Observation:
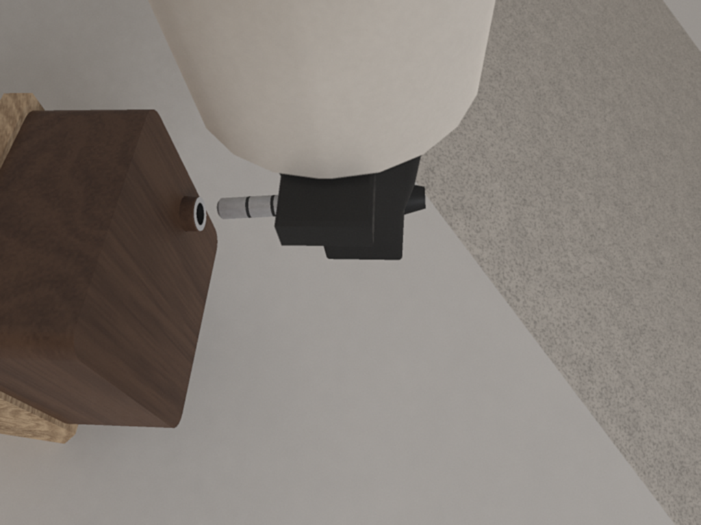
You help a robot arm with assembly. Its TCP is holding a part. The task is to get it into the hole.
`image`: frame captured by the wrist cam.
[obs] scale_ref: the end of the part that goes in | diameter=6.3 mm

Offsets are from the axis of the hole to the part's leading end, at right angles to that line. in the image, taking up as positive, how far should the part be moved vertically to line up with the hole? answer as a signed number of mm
-1.6 mm

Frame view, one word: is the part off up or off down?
up

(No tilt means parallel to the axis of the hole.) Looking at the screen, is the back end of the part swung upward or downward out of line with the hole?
upward

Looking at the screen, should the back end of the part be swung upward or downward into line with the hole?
downward

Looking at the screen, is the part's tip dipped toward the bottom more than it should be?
Yes

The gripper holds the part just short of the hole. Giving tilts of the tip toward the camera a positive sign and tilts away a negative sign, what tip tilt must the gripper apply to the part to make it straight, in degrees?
+2°

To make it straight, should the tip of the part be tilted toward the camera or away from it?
The tip should be tilted 2° toward the camera.

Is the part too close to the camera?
Yes.
